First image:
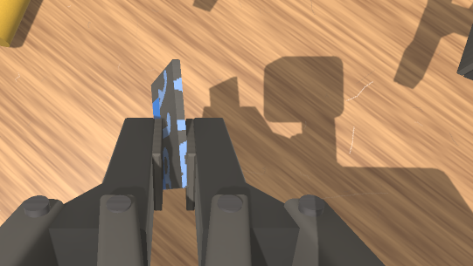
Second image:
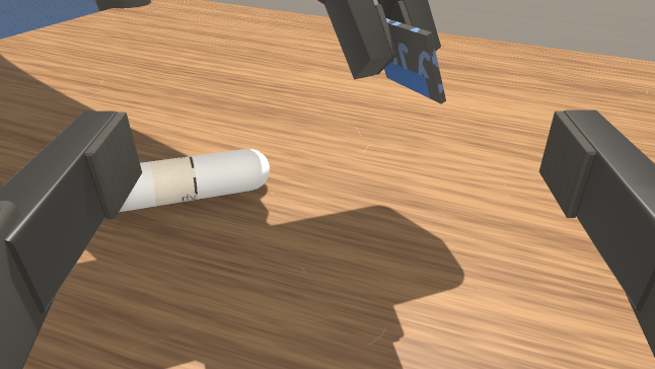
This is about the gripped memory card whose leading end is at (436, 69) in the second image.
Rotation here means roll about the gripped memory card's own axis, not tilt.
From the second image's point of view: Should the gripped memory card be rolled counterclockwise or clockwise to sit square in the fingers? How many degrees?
clockwise, 16 degrees
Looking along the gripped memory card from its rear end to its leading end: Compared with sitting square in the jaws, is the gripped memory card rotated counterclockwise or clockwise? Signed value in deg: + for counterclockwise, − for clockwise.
-16
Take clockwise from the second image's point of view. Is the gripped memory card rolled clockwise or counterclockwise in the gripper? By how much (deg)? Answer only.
counterclockwise, 16 degrees
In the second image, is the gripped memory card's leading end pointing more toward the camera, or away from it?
toward
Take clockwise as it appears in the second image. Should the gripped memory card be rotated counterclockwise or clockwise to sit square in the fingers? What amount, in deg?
clockwise, 16 degrees
